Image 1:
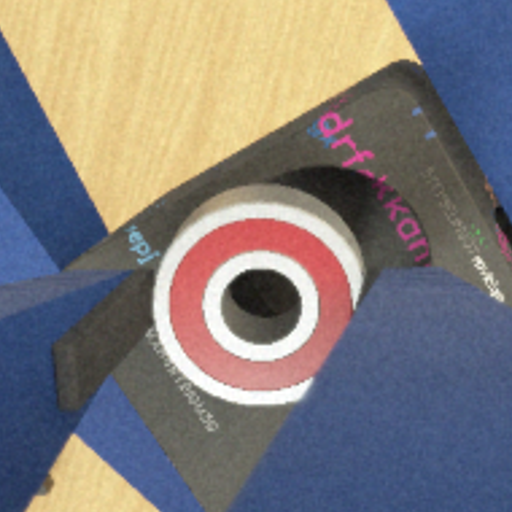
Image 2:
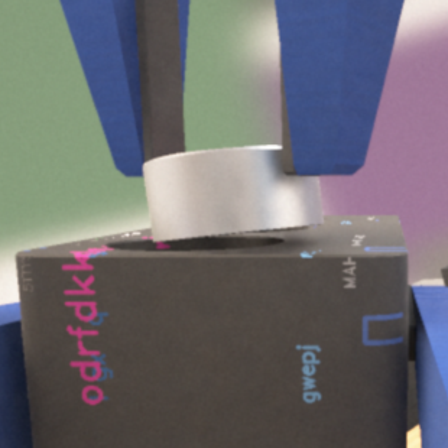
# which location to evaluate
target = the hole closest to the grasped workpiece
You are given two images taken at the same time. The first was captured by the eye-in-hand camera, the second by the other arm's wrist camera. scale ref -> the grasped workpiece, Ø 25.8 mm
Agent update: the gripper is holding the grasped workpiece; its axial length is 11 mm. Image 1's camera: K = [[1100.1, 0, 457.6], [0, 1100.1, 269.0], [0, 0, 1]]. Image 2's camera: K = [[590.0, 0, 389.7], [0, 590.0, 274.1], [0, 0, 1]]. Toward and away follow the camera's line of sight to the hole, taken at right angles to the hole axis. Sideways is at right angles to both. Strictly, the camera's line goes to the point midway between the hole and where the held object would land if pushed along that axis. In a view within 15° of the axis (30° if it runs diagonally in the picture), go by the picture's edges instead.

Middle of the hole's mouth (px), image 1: (328, 267)
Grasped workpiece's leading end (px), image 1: (266, 281)
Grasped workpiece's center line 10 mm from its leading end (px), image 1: (262, 303)
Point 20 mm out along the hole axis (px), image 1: (307, 313)
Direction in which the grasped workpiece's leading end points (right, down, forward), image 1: [-0.12, -0.26, 0.96]
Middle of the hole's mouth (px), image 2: (198, 241)
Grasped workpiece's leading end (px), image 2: (241, 232)
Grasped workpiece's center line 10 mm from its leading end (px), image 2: (233, 168)
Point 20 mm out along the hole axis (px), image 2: (192, 114)
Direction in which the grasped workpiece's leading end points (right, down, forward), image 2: [0.11, 0.99, 0.09]
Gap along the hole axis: 1.7 mm
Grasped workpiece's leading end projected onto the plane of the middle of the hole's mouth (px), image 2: (242, 243)
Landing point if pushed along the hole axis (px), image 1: (268, 278)

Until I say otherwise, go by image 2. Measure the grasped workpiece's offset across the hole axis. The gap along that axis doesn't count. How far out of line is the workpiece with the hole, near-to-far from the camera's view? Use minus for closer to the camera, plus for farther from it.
-4.7 mm

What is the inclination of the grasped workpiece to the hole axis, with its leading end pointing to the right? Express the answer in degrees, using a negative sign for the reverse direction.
5

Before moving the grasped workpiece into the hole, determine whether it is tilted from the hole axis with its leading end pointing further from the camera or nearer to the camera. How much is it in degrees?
Nearer, 5°

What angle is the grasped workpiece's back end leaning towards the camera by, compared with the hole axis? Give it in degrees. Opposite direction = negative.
-5
